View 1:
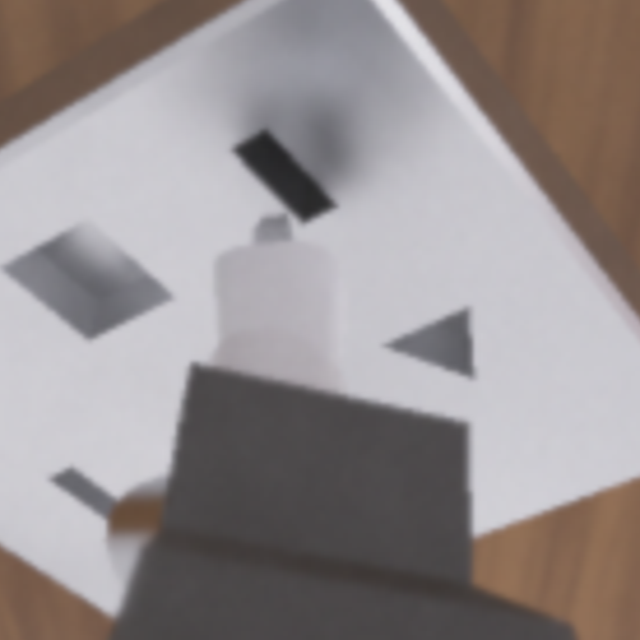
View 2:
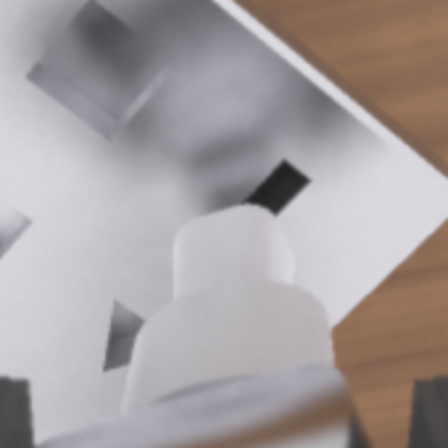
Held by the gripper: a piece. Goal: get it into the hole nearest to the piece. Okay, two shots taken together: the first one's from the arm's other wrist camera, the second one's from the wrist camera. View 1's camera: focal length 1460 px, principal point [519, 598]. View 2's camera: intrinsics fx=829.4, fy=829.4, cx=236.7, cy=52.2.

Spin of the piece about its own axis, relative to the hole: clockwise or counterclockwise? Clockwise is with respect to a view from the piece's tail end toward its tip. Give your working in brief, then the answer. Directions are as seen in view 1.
Across its tip, its midline runs from [269, 241] to [294, 239]
Matched to the hole, that would run from [272, 245] to [291, 235]
So it's rolled about 29° clockwise
Answer: Clockwise
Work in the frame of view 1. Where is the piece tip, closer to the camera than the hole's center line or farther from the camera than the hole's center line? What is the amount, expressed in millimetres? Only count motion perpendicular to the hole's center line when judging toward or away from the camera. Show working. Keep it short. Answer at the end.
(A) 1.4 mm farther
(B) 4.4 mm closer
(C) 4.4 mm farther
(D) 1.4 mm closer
View 1: tip at [282, 240], hole at [285, 178]
View 2: tip at [235, 222], hole at [268, 200]
Let g be the gap along the axis, d the offset away from view 1's camera, and s the offset to the right in view 1
s ≈ 0.5 mm
In view 1 it looks 6.2 mm out along the axis: 0.66 g + 0.75 d = 6.2
In view 2 it looks -4.4 mm across the axis (right is positive): -1.0 d - 0.02 s = -4.4
Solving: g = 4.4 mm, d = 4.4 mm
Answer: C
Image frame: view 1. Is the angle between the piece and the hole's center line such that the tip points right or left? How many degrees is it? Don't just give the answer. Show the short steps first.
Tip at [282, 240]
10 mm back along its center line: [280, 314]
If it were straight, that would be at [273, 309]
The difference has a component of 8.0 px right
At about 10.15 px/mm, that's 8.0 / 10.15 = 0.8 mm
Its tail end leans asin(0.8 / 10) = 5° that way, so its tip points left
Answer: 5 degrees left
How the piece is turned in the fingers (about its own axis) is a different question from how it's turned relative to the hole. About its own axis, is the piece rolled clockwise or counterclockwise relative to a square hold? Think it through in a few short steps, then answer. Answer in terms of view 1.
Across its tip, its midline runs from [269, 241] to [294, 239]
Square in the fingers, that would run from [269, 238] to [294, 242]
So it's rolled about 22° counterclockwise
Answer: Counterclockwise
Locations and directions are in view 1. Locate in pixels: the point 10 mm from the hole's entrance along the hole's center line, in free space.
[276, 246]
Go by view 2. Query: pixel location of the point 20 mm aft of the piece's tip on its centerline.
[230, 331]
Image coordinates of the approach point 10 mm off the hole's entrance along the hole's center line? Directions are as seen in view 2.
[272, 239]
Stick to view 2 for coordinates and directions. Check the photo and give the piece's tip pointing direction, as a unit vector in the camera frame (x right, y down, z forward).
[0.03, -0.39, 0.92]
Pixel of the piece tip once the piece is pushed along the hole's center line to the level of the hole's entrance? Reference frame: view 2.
[235, 206]
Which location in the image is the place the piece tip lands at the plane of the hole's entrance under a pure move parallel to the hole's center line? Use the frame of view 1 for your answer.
[285, 211]
